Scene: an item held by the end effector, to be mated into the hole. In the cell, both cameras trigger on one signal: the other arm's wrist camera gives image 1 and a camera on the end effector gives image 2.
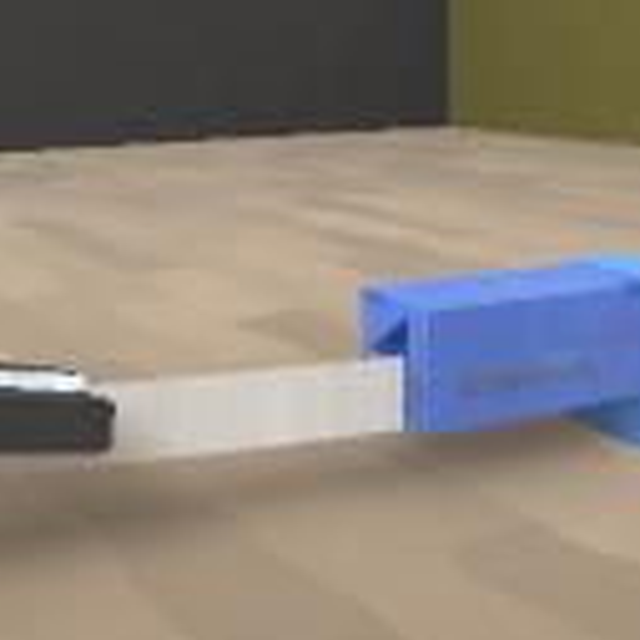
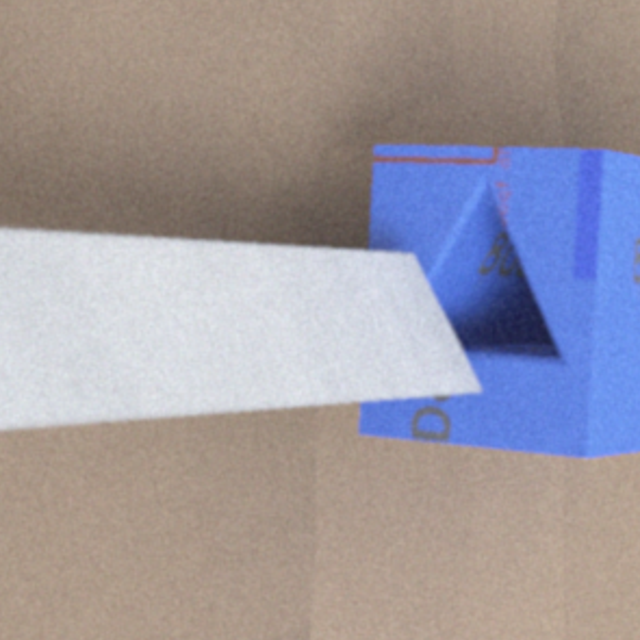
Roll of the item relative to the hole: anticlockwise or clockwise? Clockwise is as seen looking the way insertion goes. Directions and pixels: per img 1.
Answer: anticlockwise

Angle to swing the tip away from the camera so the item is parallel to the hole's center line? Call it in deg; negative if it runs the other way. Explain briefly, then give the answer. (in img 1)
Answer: If it were straight, the item would be seen about 63° from end-on
It's seen about 61° from end-on
Its rear end leans 63 - 61 = 2° nearer to the camera, so its tip points further from the camera
=> -2

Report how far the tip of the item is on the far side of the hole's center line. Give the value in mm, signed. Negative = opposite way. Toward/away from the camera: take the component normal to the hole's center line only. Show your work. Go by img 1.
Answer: Img 1: tip at (391, 388), hole at (393, 358)
Img 2: tip at (413, 344), hole at (477, 296)
Let g be the gap along the axis, d the offset away from img 1's camera, and s the offset downward in img 1
s ≈ 5.2 mm
In img 1 it looks 1.0 mm out along the axis: 0.89 g + 0.46 d - 0.01 s = 1.0
In img 2 it looks 4.1 mm across the axis (down is positive): -0.96 d + 0.28 s = 4.1
Solving: g = 2.6 mm, d = -2.8 mm
=> -2.8

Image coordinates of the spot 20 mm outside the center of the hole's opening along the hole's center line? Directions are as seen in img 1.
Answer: (289, 372)

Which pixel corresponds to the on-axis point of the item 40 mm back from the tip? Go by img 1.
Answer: (173, 412)

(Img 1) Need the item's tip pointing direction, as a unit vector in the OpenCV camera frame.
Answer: [0.87, -0.03, 0.49]

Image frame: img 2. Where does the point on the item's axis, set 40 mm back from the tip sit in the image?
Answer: (65, 354)

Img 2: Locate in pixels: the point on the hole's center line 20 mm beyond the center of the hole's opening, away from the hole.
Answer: (329, 290)

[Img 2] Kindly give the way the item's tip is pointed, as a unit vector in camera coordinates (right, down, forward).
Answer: [0.40, 0.00, 0.92]

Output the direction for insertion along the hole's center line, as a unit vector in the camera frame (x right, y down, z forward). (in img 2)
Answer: [0.43, 0.01, 0.90]

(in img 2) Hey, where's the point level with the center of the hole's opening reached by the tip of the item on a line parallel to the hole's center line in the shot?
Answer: (431, 344)

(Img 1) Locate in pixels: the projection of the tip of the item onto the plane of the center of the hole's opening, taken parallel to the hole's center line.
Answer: (404, 386)
